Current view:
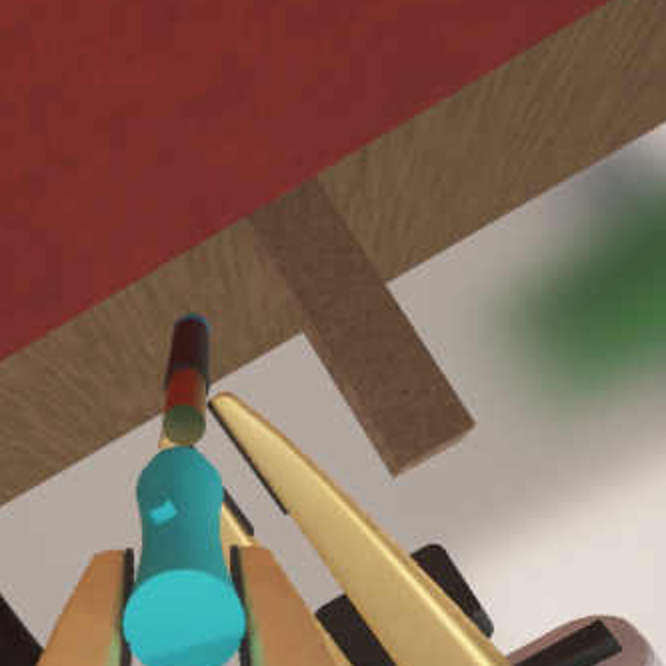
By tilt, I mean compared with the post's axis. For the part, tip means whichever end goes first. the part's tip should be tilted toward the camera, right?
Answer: yes
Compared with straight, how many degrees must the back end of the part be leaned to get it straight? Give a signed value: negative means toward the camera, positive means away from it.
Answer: +2°
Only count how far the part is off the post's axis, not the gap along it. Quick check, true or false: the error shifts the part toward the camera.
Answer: False
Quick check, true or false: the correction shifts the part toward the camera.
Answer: True
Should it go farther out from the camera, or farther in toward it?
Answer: Farther in toward the camera, 3.9 mm.
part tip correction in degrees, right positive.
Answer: 2
